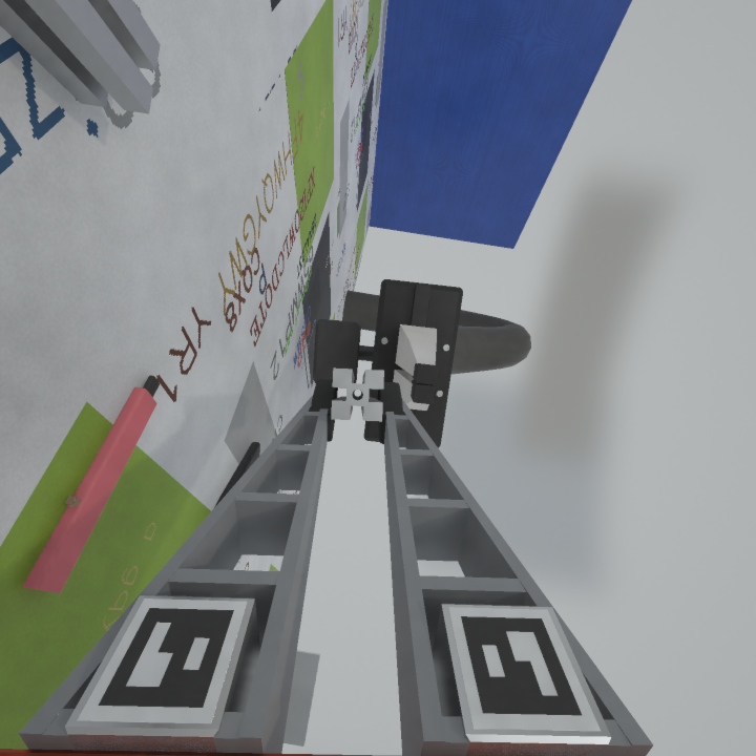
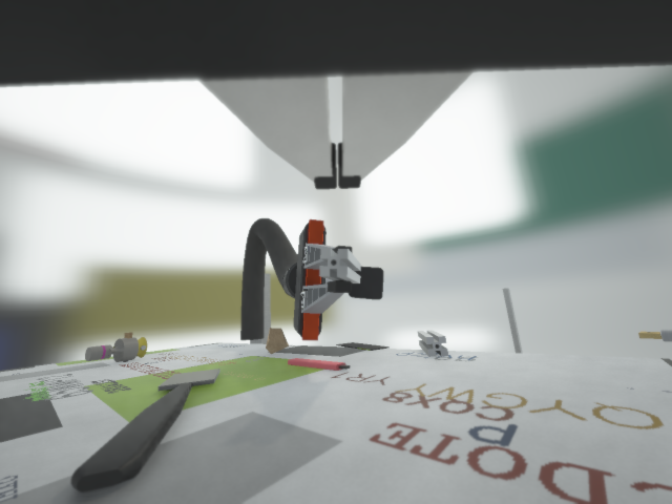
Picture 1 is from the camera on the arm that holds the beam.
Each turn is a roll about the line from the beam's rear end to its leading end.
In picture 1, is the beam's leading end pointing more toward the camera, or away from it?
Away
